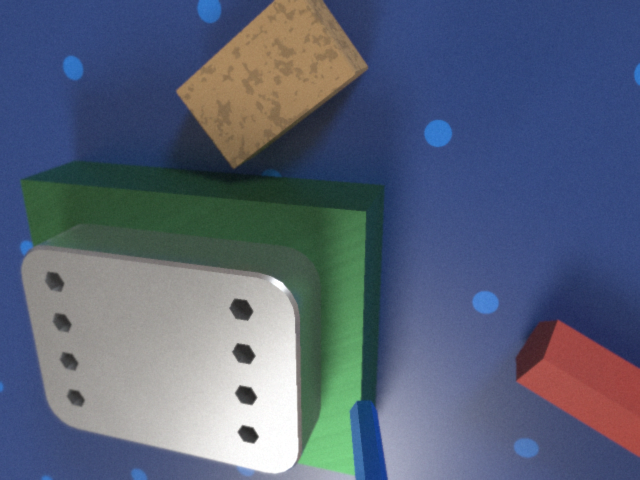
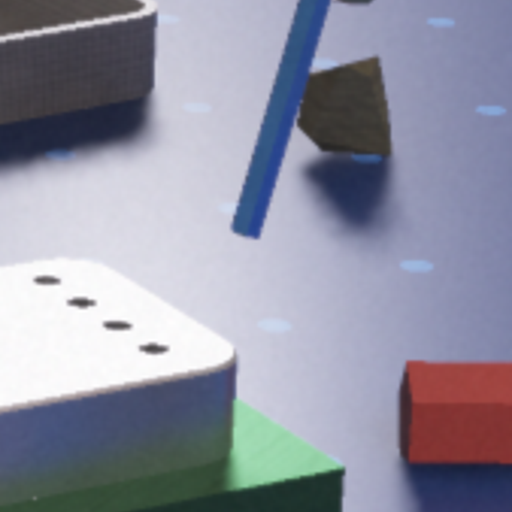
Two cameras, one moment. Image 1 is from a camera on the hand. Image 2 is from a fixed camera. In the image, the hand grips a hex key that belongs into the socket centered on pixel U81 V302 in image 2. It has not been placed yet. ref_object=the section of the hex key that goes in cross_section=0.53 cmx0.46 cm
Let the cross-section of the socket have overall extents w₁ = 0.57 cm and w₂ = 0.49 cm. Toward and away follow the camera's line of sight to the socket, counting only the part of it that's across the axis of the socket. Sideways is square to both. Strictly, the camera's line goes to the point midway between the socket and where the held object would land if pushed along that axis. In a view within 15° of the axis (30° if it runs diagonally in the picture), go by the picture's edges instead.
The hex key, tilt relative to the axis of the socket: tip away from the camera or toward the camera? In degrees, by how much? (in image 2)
toward, 10 deg
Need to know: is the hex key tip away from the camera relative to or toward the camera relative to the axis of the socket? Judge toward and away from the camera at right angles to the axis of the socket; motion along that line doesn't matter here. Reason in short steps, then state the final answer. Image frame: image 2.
Image 2: tip at (244, 234), socket at (81, 302)
Image 1: tip at (363, 409), socket at (243, 353)
Let g be the gap along the axis, d the offset away from image 2's camera, and s the offset to the right in image 2
s ≈ 25.1 mm
In image 2 it looks 11.9 mm out along the axis: 0.93 g + 0.36 d - 0.01 s = 11.9
In image 1 it looks -5.5 mm out along the axis: 0.65 g - 0.76 d - 0.02 s = -5.5
Solving: g = 7.9 mm, d = 13.3 mm
Final answer: away
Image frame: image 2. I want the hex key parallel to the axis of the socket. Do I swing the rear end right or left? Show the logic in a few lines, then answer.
Tip at (244, 234)
30 mm back along its center line: (298, 54)
If it were straight, that would be at (254, 54)
The difference has a component of 44.8 px right
At about 6.39 px/mm, that's 44.8 / 6.39 = 7.0 mm
Its rear end leans asin(7.0 / 30) = 13° that way, so its tip points left
Final answer: left
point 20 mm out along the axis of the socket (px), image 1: (200, 410)
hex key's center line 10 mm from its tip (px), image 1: (367, 444)
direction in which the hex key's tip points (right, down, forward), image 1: [0.00, -0.34, 0.94]
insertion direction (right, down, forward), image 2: [-0.03, 0.93, 0.37]
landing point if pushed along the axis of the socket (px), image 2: (241, 280)
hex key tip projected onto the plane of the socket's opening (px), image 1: (371, 386)
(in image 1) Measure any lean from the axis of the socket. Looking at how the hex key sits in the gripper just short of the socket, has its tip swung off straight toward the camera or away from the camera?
Its tip has swung 9° away from the camera.
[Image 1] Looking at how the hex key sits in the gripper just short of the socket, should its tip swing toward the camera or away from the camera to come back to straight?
Its tip should swing 9° toward the camera.
